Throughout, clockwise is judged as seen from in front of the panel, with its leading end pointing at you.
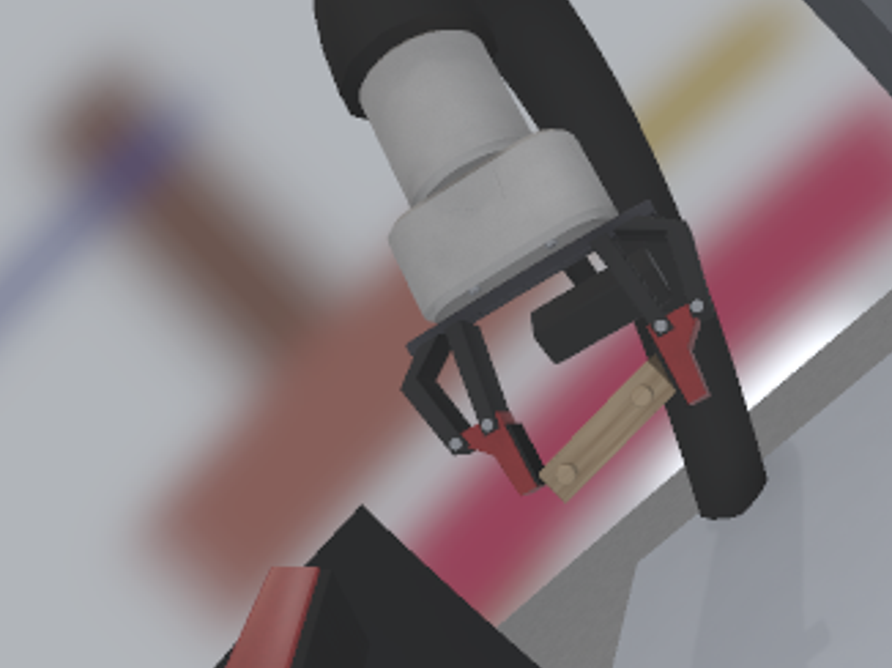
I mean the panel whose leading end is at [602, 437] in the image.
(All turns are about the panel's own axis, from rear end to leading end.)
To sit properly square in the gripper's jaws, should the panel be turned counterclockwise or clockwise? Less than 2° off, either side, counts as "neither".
clockwise
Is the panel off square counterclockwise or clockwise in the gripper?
counterclockwise
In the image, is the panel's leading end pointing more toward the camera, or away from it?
toward
